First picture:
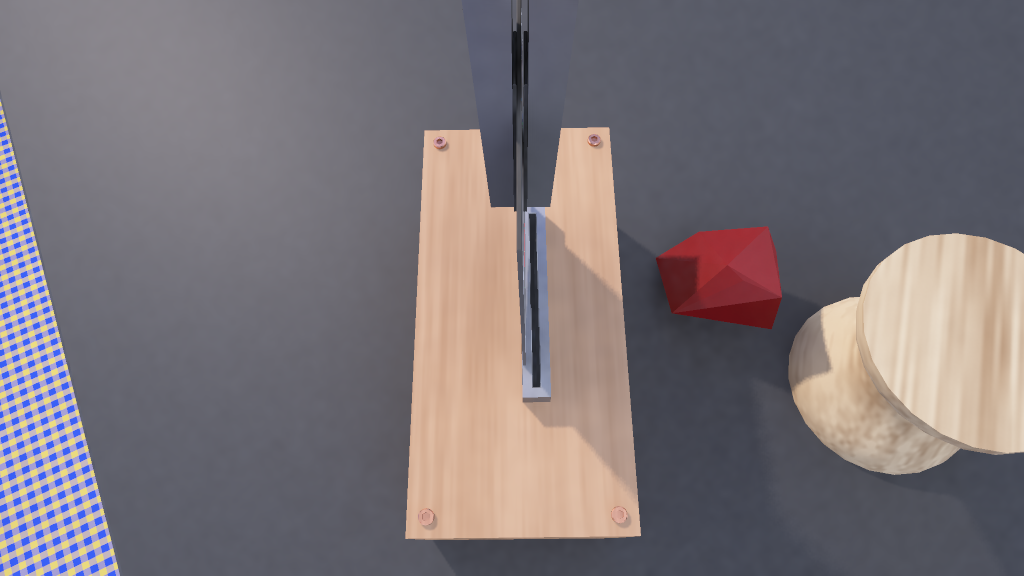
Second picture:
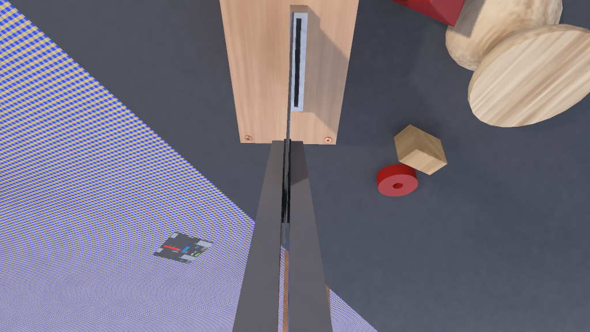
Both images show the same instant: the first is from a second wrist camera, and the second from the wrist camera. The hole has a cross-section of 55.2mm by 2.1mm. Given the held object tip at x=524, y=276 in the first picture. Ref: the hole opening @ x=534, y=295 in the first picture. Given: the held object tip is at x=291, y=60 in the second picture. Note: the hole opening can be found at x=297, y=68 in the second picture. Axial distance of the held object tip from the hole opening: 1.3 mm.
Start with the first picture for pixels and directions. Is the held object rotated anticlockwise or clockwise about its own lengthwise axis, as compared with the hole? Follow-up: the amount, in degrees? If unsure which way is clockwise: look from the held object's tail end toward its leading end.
1 degree clockwise
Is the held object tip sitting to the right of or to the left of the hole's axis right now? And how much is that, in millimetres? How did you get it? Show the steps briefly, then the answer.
Leading end at x=524, y=276, hole at x=534, y=295
Gap along the axis ≈ 1.3 mm
Pushed straight in, it lands at x=524, y=278
Its miss has a component of 10.8 px to the left
Scale that way ≈ 3.34 px/mm
Offset = 10.8 / 3.34 = 3.2 mm
So: 3.2 mm left
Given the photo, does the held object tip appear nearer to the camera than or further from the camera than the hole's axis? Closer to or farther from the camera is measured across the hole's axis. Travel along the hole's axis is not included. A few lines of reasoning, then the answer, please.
The first picture: leading end at x=524, y=276, hole at x=534, y=295
The second picture: leading end at x=291, y=60, hole at x=297, y=68
Let g be the gap along the axis, d the offset away from the first picture's camera, and s the offset to the right in the first picture
s ≈ -3.2 mm
In the first picture it looks 5.5 mm out along the axis: 0.36 g + 0.93 d + 0.02 s = 5.5
In the second picture it looks -3.6 mm out along the axis: 0.62 g - 0.79 d + 0.05 s = -3.6
Solving: g = 1.4 mm, d = 5.4 mm
So: Further
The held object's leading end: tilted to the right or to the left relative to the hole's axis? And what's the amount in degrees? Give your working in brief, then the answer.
Leading end at x=524, y=276
50 mm back along its center line: x=521, y=200
If it were straight, that would be at x=524, y=192
The difference has a component of 2.7 px to the left
At about 4.41 px/mm, that's 2.7 / 4.41 = 0.6 mm
Its tail end leans asin(0.6 / 50) = 1° that way, so its leading end points to the right
So: 1 degree right
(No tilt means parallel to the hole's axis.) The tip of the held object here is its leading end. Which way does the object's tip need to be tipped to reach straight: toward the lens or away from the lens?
Toward the lens, by 2°.
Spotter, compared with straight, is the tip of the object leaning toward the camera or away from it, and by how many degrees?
Away from the camera, 2°
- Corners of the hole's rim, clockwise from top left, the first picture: x=529, y=214, x=535, y=214, x=540, y=385, x=533, y=385
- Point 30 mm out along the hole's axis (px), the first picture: x=536, y=253
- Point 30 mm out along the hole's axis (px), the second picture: x=297, y=109
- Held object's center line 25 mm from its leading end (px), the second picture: x=290, y=96
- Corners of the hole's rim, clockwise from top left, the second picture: x=296, y=19, x=300, y=19, x=297, y=107, x=294, y=106
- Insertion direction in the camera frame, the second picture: [0.01, -0.80, 0.61]
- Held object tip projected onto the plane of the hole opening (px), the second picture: x=291, y=59
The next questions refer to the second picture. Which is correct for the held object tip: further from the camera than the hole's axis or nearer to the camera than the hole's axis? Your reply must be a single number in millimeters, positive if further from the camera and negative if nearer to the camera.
-5.6
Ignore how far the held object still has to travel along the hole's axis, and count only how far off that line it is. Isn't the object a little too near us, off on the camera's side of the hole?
Yes
